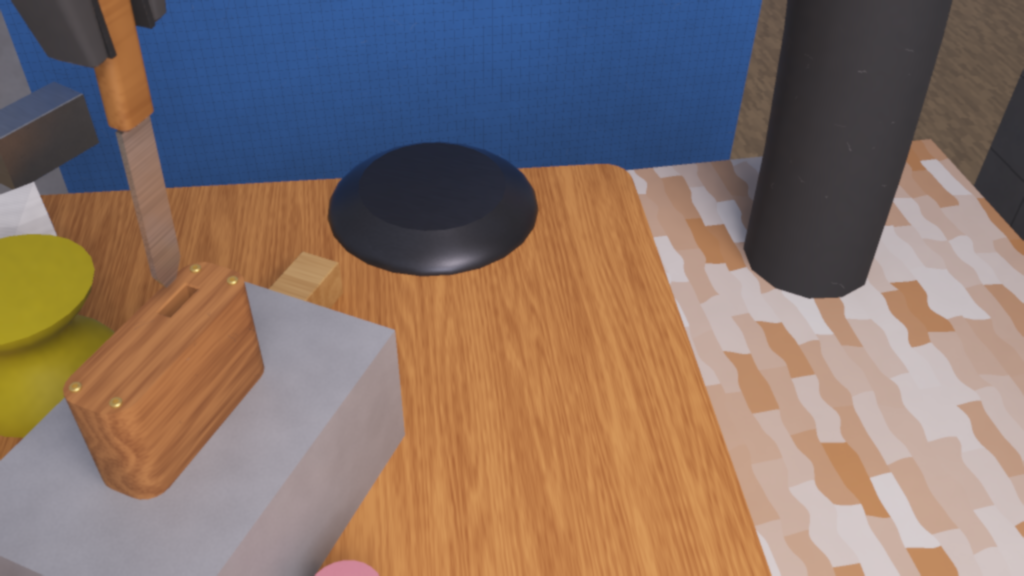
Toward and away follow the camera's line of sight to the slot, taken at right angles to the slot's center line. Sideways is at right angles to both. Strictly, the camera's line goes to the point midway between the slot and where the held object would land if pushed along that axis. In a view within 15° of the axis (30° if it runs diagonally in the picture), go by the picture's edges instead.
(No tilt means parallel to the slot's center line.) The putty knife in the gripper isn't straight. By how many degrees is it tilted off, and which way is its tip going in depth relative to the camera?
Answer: 2°, tip away from the camera
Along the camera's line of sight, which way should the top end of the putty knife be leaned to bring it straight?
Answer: Away from the camera
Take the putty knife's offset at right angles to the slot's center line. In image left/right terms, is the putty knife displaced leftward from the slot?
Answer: Yes
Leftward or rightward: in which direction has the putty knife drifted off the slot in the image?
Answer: Leftward
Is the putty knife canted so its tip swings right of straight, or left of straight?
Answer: Left
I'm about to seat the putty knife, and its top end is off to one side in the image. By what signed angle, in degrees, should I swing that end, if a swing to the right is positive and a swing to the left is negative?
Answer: -3°
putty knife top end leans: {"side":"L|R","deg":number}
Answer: {"side":"R","deg":3}
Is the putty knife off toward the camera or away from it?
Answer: away
